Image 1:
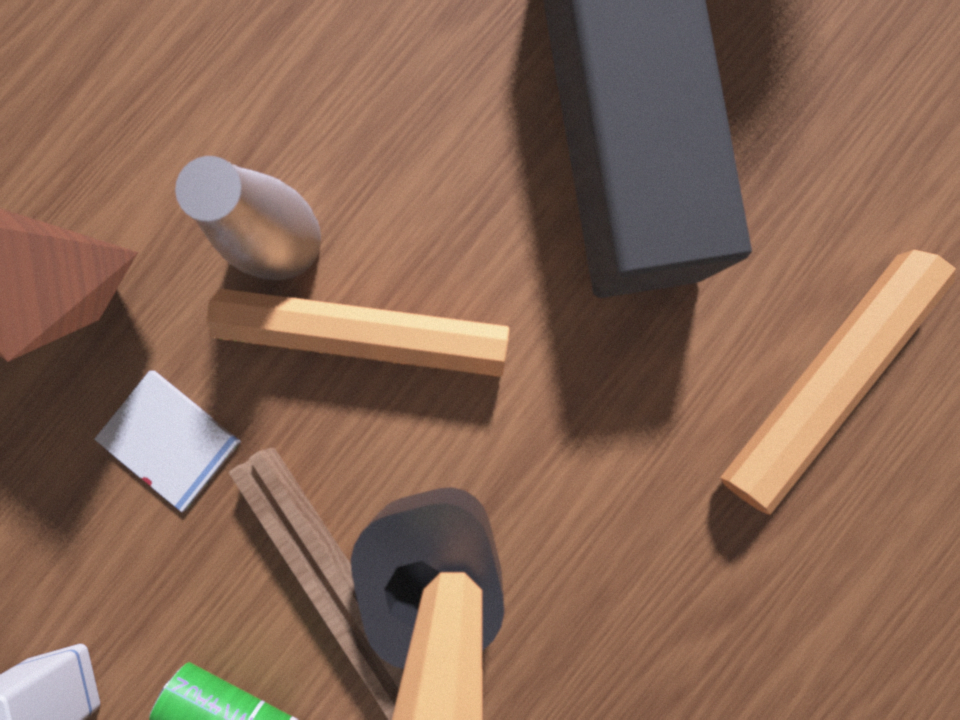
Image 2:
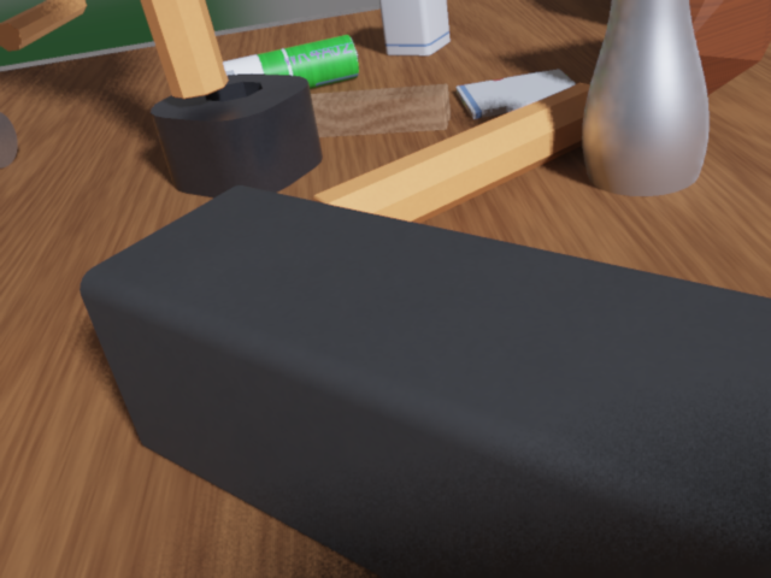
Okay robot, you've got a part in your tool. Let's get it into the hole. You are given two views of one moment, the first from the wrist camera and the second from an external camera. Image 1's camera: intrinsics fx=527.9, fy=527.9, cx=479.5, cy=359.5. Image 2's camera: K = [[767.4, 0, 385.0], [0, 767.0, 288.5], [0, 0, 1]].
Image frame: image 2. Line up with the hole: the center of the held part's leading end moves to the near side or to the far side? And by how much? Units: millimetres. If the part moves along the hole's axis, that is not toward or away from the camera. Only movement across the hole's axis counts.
Far side, 4 mm
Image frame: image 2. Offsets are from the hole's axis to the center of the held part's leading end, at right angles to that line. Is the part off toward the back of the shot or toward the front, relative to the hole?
Toward the front
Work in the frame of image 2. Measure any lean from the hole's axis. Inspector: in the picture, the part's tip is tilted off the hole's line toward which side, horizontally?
Right
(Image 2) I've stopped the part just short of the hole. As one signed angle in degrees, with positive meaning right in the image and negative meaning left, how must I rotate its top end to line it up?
2°
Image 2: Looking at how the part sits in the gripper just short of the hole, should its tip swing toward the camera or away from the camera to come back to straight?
Its tip should swing 2° away from the camera.
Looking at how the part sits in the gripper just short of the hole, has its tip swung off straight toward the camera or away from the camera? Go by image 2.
Its tip has swung 2° toward the camera.
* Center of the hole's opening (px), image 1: [416, 594]
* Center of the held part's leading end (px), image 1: [452, 601]
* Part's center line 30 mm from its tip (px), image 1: [443, 681]
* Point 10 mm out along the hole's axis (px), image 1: [410, 612]
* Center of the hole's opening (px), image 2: [233, 91]
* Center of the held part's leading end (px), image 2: [201, 89]
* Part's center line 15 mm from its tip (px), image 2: [181, 27]
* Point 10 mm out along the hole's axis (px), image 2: [223, 51]
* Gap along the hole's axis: 3 mm
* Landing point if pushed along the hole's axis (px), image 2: [204, 102]
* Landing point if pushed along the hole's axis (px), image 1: [453, 595]
